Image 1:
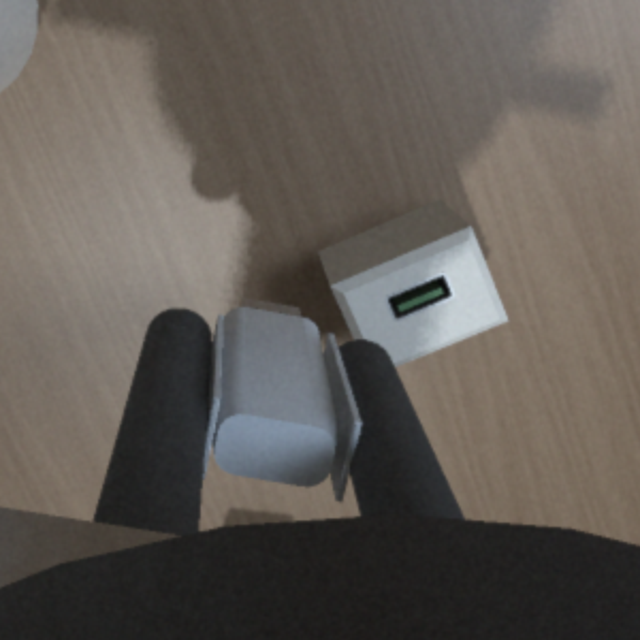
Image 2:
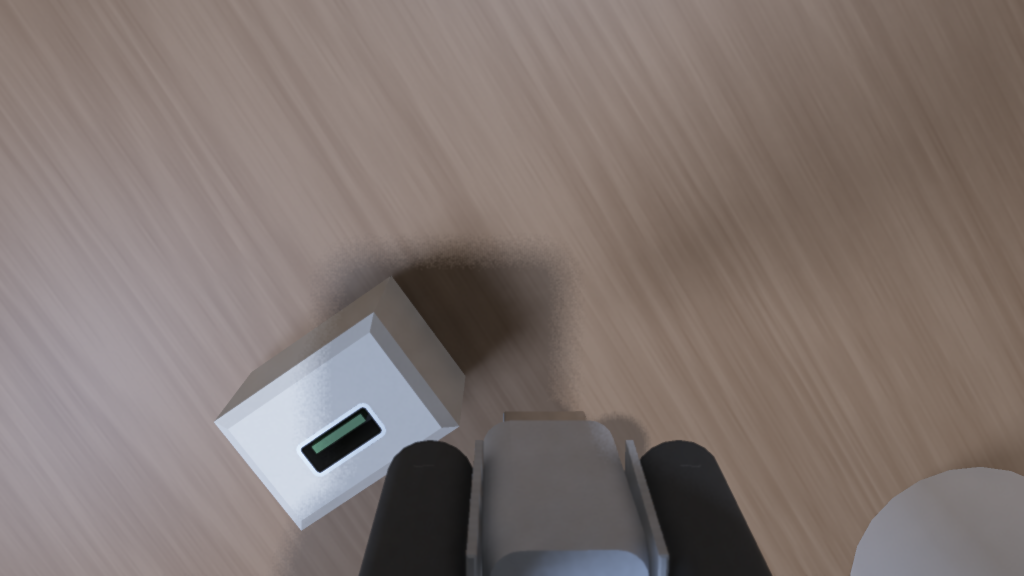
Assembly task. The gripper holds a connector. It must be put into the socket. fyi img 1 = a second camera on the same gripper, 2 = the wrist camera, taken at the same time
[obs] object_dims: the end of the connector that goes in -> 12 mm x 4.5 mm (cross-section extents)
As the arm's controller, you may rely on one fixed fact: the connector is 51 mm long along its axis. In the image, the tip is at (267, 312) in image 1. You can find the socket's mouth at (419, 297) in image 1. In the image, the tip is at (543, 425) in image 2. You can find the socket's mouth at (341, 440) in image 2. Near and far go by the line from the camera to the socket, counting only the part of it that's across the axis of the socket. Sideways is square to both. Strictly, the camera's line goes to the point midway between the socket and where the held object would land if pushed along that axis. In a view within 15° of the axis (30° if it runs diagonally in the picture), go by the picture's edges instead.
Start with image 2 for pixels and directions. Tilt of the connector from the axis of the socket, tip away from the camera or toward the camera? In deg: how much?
Away, 1.4°
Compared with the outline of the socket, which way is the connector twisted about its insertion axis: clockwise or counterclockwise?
It's twisted clockwise.
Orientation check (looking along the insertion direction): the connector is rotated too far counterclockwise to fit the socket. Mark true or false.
False
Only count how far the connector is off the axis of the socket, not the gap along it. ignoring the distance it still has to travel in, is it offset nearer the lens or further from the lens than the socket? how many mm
nearer the lens, 11.1 mm
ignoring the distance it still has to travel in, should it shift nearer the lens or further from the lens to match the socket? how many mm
further from the lens, 11.1 mm
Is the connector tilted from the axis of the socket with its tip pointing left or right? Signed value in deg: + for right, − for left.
-0.8
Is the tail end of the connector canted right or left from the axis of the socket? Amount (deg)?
Right, 0.8°
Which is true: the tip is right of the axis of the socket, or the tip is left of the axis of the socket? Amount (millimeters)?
Right, 29.9 mm
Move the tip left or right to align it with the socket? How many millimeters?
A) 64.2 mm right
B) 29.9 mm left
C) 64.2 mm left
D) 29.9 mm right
B
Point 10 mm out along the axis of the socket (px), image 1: (431, 314)
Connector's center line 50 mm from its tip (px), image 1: (274, 448)
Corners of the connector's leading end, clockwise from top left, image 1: (239, 296), (299, 307), (295, 328), (235, 317)
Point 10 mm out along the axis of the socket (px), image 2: (331, 465)
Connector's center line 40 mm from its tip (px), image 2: (562, 546)
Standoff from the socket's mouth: 8.9 mm
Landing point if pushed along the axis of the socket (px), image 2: (542, 405)
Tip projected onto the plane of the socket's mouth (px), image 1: (266, 297)
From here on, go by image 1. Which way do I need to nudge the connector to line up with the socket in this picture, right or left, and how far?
Right, 29.6 mm
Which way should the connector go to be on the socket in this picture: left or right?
right
